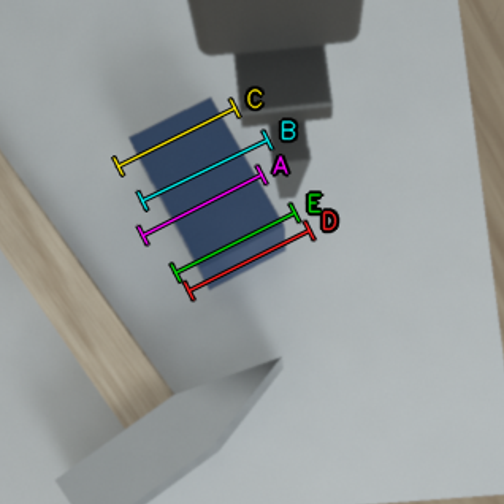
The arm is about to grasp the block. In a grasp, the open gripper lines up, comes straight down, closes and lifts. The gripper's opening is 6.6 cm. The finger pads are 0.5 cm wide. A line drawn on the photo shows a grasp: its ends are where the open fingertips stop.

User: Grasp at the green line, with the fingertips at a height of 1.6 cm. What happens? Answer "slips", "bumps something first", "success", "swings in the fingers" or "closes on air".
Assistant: success
